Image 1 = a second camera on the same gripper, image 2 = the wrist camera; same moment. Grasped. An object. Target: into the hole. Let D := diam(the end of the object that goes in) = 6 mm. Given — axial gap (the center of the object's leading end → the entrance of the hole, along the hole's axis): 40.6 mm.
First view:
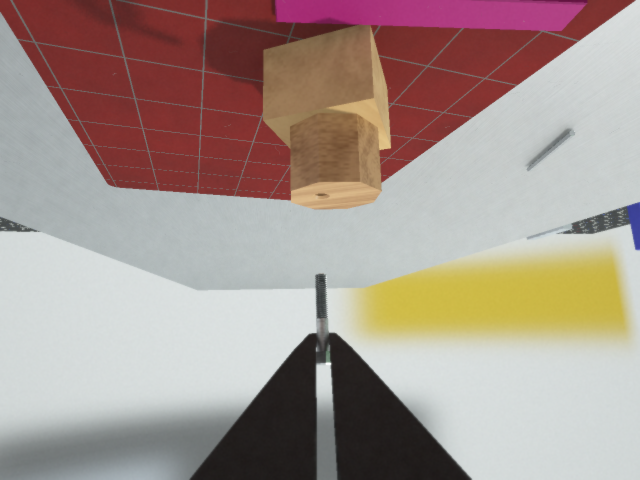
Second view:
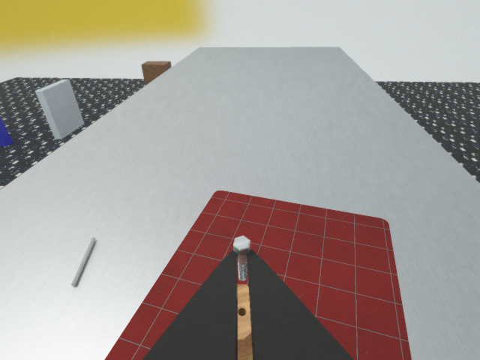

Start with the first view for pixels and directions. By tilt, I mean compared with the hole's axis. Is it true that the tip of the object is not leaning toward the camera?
Yes
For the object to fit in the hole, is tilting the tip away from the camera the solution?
No
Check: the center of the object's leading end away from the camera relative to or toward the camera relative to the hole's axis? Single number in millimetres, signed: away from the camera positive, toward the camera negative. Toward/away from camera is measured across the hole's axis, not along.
0
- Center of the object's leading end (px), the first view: (320, 275)
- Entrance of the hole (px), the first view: (320, 196)
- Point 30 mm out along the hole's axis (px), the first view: (322, 253)
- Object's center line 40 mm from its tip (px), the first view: (323, 359)
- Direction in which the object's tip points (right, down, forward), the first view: [-0.03, -0.93, 0.36]
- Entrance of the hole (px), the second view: (242, 310)
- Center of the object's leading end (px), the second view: (242, 277)
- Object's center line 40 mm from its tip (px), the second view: (241, 244)
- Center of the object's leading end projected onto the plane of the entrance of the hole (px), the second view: (243, 310)
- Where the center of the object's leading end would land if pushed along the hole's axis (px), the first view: (318, 196)
